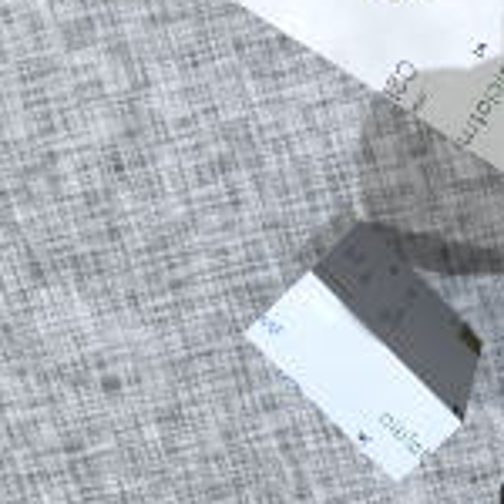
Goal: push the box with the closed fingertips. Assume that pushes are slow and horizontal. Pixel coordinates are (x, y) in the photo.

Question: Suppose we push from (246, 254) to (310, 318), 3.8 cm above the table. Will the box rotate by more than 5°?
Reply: Yes.
